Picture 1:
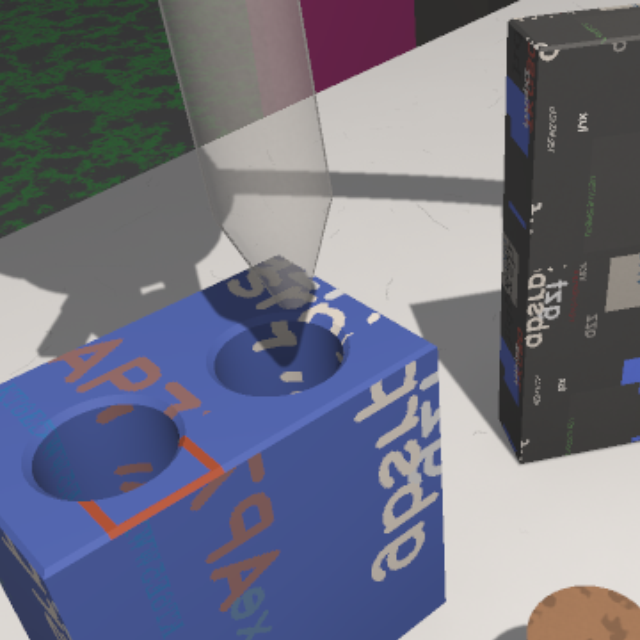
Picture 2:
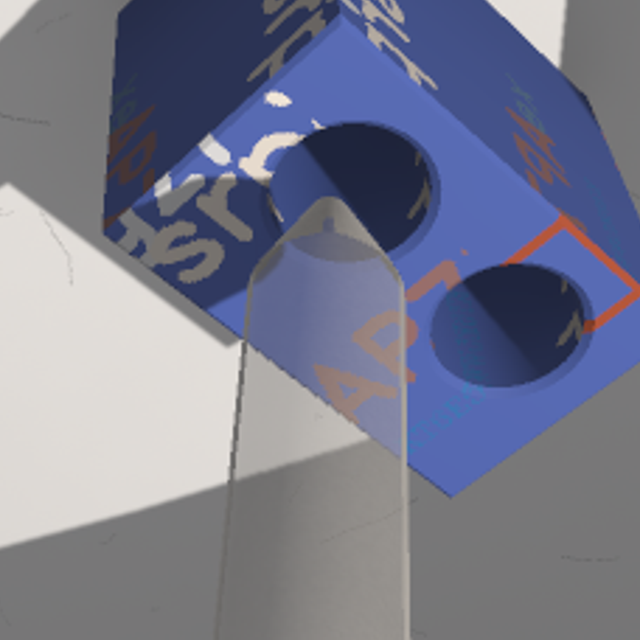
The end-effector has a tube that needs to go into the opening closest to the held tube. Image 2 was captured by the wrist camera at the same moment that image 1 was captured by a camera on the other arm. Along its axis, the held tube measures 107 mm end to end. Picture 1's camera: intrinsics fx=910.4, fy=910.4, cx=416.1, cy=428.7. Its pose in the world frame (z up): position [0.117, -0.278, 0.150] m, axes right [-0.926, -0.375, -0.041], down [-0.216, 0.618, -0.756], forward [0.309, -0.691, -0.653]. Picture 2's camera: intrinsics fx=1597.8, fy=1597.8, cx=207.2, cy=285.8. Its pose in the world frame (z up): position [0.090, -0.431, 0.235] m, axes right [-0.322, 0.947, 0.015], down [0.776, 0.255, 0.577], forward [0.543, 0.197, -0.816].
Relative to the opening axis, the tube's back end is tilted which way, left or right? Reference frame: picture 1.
Left
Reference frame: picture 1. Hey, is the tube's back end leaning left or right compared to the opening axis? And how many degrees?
Left, 3°
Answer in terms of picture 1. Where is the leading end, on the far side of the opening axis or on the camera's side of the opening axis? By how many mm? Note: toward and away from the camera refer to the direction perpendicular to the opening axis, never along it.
Far side, 2.5 mm
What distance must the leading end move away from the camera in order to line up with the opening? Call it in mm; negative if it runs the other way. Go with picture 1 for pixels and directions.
-2.5
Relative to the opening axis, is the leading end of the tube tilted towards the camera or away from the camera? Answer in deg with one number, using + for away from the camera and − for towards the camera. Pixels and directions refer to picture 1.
-7
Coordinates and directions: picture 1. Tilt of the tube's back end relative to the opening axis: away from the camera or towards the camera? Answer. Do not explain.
Away
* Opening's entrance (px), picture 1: [278, 351]
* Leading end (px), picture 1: [293, 302]
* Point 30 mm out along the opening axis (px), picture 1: [247, 174]
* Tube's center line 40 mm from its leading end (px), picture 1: [236, 30]
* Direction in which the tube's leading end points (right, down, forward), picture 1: [0.11, 0.82, 0.57]
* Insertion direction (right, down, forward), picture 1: [0.04, 0.76, 0.65]
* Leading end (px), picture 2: [329, 211]
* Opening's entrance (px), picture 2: [350, 199]
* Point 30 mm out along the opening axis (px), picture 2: [374, 344]
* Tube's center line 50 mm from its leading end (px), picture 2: [316, 519]
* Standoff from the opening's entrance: 7.2 mm
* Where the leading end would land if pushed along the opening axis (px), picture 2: [325, 180]
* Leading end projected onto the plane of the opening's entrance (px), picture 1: [299, 339]
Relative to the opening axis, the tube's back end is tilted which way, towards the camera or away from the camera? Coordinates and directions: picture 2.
Away
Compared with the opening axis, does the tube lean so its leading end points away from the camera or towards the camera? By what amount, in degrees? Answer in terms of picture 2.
Towards, 3°
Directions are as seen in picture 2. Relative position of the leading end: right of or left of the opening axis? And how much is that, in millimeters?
Left, 2.8 mm
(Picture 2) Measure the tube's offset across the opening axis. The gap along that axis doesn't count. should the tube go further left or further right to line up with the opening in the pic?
further right
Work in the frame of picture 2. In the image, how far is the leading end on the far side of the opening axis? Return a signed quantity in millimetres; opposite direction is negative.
-3.4
